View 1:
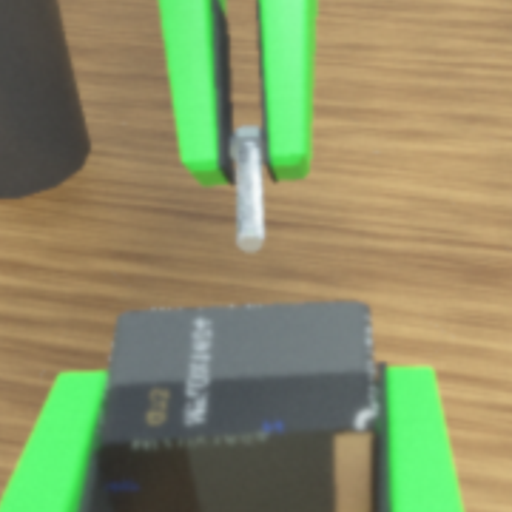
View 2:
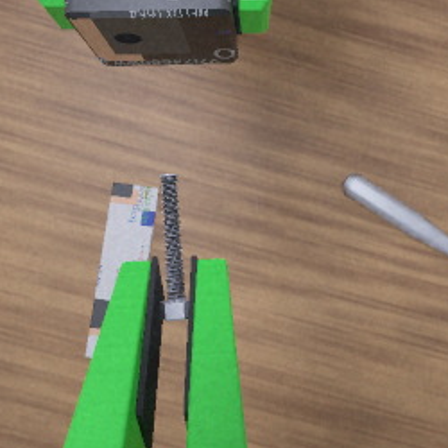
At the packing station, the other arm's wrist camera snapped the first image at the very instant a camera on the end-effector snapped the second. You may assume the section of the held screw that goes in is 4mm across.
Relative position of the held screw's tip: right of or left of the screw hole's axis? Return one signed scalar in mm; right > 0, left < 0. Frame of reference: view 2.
+8.3

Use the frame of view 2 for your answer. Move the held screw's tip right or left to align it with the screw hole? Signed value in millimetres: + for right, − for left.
-8.3

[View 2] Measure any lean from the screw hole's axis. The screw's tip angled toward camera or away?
toward

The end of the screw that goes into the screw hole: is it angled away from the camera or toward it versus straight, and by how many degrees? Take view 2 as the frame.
Toward the camera, 7°

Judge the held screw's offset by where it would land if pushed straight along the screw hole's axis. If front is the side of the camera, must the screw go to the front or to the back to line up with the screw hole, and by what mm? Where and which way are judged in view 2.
To the front, 5.7 mm.

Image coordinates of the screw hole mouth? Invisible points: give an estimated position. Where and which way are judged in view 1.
(295, 352)

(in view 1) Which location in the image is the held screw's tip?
(250, 243)

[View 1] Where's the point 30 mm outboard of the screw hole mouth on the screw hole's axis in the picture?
(295, 191)

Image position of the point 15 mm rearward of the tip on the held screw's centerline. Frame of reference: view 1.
(249, 185)

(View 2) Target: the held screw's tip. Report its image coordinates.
(168, 174)

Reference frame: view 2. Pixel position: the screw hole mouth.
(128, 38)

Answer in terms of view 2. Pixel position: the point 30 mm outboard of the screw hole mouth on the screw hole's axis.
(124, 188)

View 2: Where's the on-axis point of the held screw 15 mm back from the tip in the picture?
(173, 249)

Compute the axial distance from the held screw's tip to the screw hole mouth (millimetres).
26.4

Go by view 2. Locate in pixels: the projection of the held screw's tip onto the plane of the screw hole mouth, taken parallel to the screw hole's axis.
(169, 50)

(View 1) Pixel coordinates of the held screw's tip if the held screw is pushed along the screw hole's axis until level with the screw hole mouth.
(244, 388)
